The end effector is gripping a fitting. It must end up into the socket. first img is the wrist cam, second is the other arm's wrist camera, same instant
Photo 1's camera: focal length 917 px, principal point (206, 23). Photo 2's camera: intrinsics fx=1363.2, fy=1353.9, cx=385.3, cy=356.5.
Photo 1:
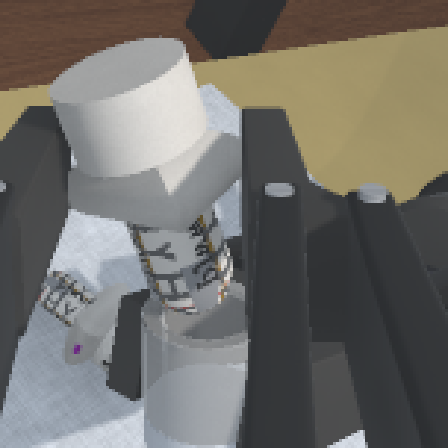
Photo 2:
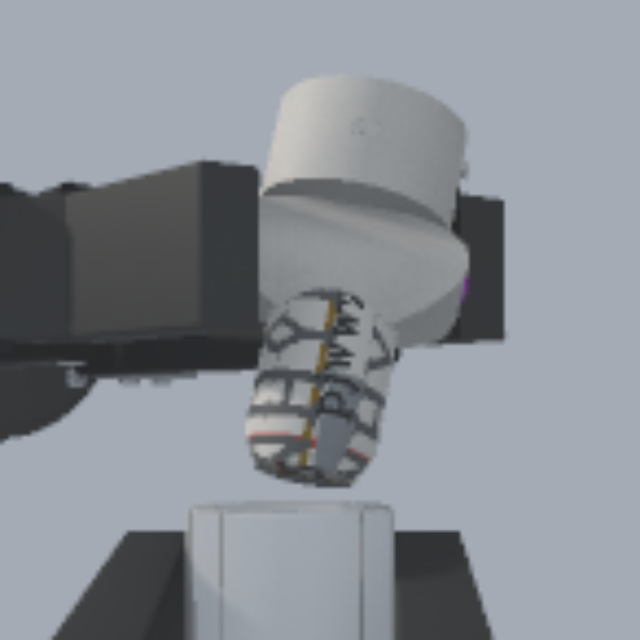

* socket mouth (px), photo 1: (207, 311)
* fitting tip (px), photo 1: (197, 293)
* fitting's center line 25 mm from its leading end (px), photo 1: (163, 198)
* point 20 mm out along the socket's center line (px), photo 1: (207, 229)
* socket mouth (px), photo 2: (291, 507)
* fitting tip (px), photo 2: (303, 475)
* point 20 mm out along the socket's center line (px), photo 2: (291, 364)
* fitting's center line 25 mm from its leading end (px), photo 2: (336, 310)
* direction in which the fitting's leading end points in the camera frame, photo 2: [-0.18, 0.94, -0.29]
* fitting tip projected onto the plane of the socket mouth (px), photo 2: (303, 506)
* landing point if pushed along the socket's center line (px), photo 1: (197, 311)
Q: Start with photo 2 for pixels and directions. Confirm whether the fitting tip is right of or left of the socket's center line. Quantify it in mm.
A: 2 mm right
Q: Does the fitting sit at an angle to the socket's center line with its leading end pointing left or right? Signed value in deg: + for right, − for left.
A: -11
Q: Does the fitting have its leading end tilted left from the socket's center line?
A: yes
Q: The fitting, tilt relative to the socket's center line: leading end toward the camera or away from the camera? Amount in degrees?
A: 14° toward
